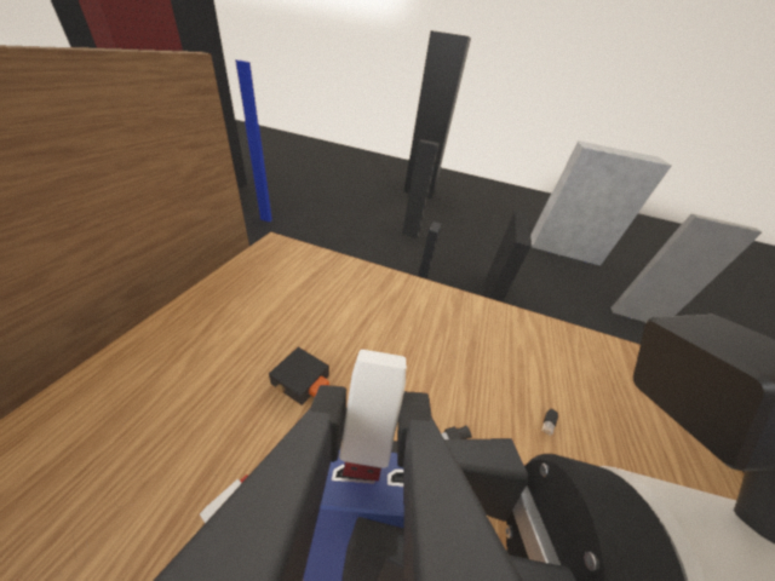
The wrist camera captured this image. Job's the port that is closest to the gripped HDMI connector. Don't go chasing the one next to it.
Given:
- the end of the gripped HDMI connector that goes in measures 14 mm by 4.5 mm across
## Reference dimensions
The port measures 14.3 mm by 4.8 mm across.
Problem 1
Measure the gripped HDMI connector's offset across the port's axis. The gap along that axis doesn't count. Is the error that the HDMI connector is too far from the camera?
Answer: No
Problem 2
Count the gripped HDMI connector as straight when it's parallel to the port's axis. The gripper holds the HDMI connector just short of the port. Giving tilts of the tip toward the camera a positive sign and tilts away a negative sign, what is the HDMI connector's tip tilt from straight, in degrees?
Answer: +3°
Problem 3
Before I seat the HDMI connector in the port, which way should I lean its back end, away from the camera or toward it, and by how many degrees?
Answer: Toward the camera, by 3 degrees.
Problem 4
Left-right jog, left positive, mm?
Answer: 3 mm
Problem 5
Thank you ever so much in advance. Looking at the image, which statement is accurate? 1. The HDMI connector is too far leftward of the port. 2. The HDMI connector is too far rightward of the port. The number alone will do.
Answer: 2
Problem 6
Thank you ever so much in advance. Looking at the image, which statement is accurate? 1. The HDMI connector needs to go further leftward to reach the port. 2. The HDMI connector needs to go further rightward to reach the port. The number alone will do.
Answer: 1
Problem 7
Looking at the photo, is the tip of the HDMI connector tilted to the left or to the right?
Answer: To the left.
